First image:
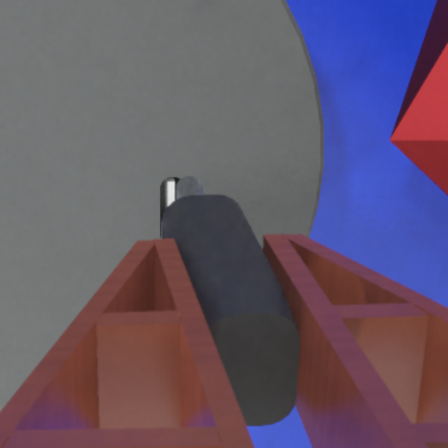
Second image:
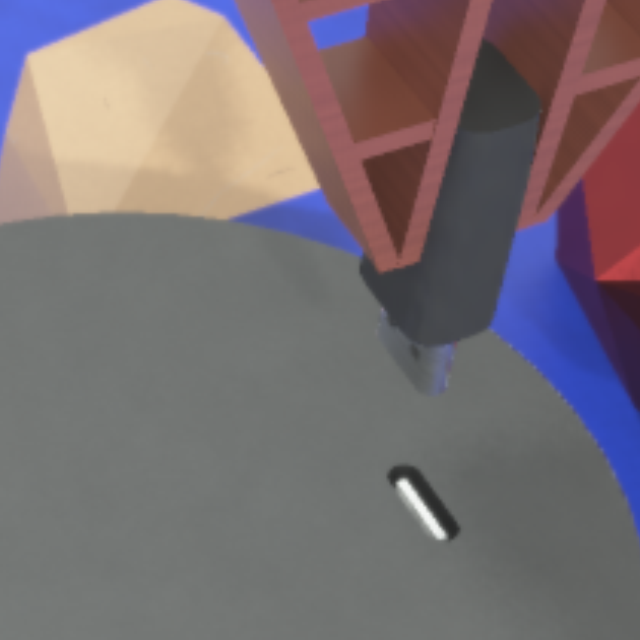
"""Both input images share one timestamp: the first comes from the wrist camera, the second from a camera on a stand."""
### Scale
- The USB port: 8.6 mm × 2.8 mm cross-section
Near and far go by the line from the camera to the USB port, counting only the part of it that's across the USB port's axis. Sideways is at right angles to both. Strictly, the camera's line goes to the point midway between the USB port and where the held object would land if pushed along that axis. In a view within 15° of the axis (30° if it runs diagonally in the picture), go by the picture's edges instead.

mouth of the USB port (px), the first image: (172, 211)
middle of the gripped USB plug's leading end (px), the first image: (188, 212)
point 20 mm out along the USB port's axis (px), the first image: (204, 301)
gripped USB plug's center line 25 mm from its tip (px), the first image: (242, 351)
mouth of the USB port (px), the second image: (423, 502)
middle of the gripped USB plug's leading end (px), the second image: (410, 361)
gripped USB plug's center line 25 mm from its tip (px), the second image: (466, 112)
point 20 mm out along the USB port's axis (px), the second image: (466, 325)
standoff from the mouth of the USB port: 11 mm
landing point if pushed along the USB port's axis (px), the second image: (389, 458)
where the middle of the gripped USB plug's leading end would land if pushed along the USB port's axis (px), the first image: (171, 169)
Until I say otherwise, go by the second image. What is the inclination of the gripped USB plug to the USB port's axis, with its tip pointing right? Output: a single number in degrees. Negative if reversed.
0
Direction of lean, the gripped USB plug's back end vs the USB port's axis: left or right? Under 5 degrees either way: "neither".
neither
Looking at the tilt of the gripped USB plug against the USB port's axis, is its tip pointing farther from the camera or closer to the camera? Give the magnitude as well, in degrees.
0 degrees
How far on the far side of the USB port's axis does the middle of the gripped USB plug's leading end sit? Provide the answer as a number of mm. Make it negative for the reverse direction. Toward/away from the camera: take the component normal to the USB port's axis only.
4
